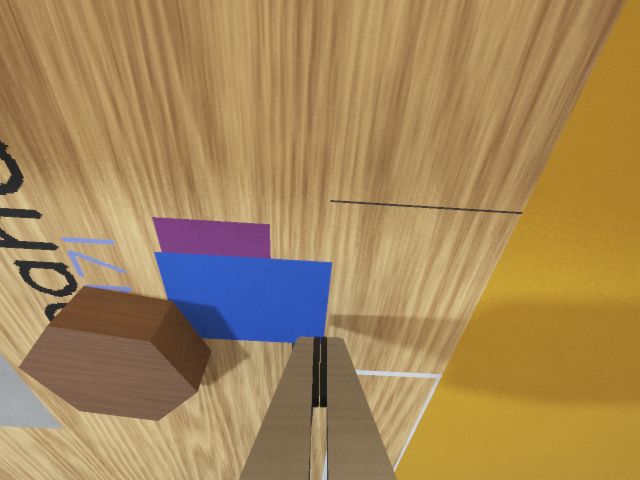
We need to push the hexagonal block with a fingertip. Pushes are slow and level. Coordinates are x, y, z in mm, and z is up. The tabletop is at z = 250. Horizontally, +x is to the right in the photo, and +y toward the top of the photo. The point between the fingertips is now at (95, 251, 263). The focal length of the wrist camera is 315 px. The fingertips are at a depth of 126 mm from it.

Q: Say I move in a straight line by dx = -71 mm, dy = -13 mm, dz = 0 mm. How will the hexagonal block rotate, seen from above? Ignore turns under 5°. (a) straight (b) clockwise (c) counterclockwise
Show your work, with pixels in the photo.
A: The push goes from (320, 341) to (153, 359).
In the photo, it goes mostly left.
The center of mass is at (123, 358). Projected to the push's height, it's at (120, 364).
The push's line passes through the center of mass.
Pushing left, through the center of mass, slides it with almost no turn.
Answer: a
